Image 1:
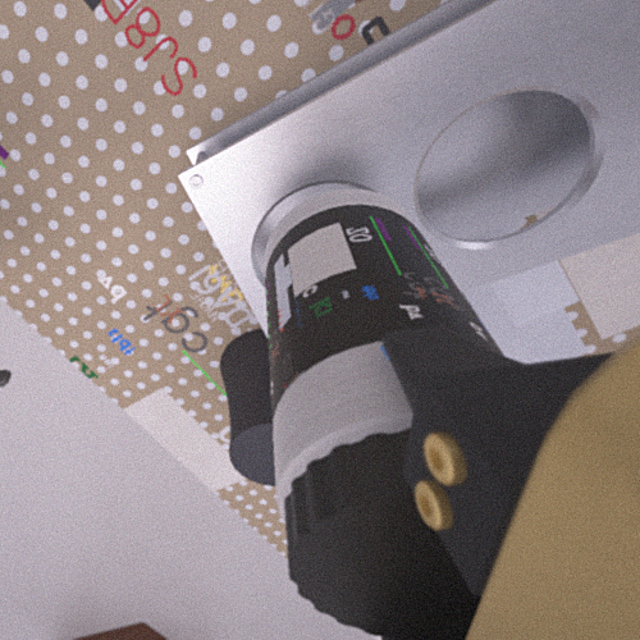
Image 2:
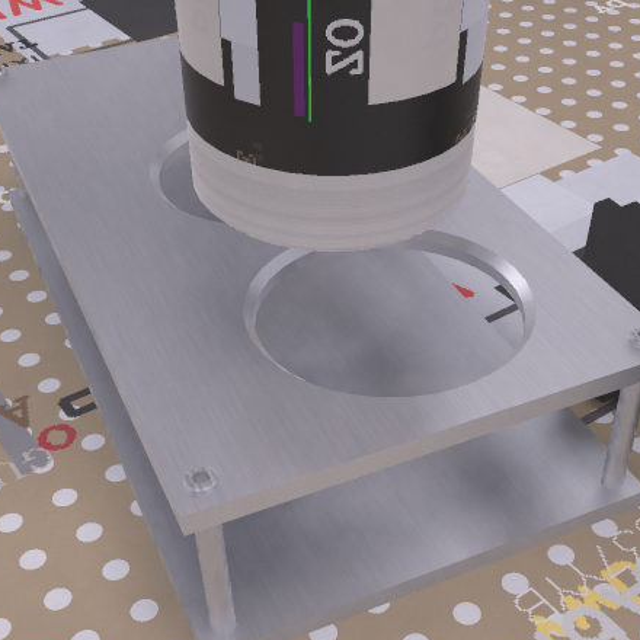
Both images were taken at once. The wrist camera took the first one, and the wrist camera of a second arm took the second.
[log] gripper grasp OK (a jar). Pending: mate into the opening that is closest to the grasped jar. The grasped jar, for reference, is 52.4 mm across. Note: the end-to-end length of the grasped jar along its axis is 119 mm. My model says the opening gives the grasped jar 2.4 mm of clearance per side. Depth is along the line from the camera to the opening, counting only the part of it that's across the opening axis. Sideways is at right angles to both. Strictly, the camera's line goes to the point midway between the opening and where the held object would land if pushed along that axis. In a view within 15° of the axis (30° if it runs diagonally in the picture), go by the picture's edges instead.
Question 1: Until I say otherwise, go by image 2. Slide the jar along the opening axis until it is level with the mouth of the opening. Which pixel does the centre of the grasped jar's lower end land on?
(334, 303)
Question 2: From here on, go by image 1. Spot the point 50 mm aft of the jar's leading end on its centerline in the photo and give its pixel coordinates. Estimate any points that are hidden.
(362, 336)
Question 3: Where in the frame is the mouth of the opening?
(323, 249)
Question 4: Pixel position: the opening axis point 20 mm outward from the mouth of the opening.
(330, 271)
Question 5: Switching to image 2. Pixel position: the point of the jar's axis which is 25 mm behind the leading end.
(332, 52)
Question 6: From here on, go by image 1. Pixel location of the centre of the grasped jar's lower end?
(336, 255)
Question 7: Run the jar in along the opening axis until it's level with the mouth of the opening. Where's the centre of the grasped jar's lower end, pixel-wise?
(324, 225)
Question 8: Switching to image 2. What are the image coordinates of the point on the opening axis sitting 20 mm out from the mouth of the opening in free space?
(390, 219)
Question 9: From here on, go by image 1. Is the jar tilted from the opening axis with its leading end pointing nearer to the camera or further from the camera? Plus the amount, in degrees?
nearer, 1.1°
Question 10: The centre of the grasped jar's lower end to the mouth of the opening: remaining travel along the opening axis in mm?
28.9 mm
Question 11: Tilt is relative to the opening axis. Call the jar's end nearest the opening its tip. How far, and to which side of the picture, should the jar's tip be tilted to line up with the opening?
1.9° to the left
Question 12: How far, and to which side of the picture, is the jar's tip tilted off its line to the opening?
1.9° to the right
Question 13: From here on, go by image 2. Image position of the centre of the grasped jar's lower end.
(331, 180)
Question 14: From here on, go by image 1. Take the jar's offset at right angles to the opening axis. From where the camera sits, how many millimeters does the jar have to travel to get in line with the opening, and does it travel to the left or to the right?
4.1 mm, to the left
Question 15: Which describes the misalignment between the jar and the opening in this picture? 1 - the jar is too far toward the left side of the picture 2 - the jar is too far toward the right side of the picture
2
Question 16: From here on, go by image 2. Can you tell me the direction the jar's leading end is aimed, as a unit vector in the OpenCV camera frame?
[-0.02, 0.73, 0.68]
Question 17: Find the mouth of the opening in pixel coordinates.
(389, 302)
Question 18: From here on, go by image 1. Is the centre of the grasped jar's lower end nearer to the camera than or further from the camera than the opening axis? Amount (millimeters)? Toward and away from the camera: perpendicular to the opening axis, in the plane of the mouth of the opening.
nearer, 10.6 mm
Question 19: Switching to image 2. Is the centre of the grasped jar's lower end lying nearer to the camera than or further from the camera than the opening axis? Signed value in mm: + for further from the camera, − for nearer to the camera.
-0.3
